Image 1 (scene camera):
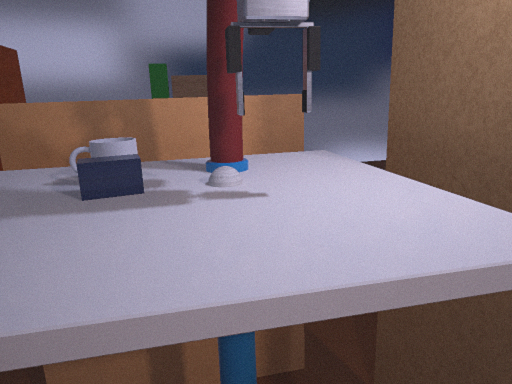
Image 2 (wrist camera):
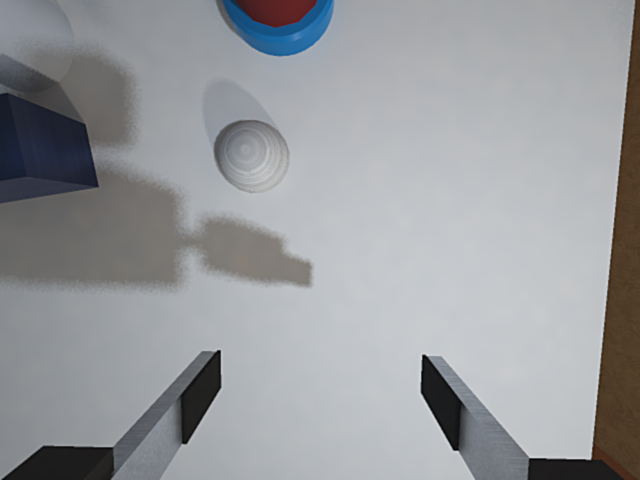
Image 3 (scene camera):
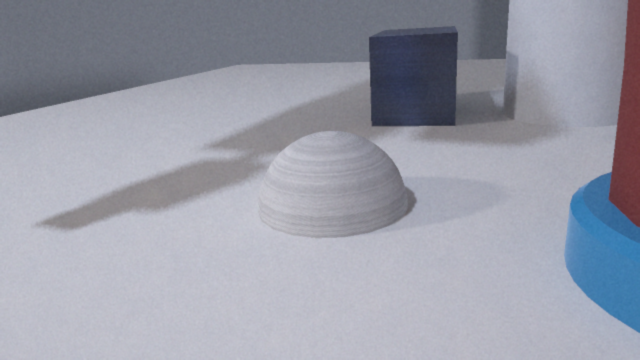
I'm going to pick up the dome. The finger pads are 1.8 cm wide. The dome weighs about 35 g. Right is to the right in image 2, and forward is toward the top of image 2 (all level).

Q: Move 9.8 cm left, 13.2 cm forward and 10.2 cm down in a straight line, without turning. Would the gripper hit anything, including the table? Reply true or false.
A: true
